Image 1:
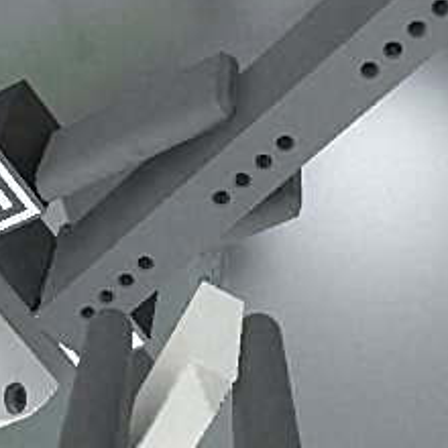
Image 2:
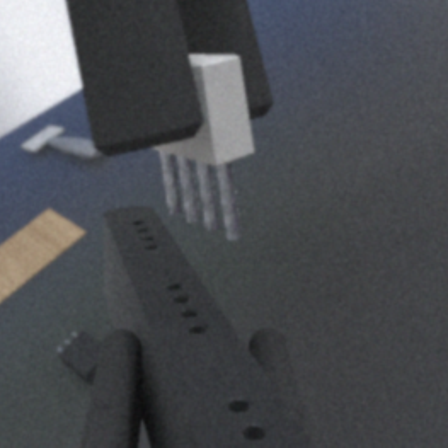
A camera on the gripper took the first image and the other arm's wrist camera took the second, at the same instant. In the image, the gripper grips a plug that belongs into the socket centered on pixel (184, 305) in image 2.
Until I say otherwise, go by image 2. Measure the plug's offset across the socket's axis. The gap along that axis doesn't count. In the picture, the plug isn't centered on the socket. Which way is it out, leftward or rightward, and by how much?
Rightward, 3.1 mm
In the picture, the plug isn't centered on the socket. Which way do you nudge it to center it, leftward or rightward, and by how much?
Leftward, 3.1 mm
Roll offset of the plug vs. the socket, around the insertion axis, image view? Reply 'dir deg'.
ccw 18
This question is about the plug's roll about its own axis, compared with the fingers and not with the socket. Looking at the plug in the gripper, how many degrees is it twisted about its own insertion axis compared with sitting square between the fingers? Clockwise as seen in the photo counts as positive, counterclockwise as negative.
24°
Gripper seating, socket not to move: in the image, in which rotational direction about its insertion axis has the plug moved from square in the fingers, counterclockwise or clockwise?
Clockwise
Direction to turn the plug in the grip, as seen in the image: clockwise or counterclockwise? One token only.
counterclockwise
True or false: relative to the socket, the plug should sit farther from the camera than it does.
True
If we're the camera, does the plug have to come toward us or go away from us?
away from us
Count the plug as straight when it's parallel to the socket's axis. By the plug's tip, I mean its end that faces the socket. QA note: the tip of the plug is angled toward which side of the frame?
Right
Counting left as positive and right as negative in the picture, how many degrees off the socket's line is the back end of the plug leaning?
7°
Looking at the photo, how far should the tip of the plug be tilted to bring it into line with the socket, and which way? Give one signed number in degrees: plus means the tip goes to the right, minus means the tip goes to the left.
-7°
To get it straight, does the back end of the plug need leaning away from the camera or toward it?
Away from the camera
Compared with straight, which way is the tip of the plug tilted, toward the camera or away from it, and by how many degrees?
Away from the camera, 2°
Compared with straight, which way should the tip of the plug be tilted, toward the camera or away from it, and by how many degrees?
Toward the camera, 2°
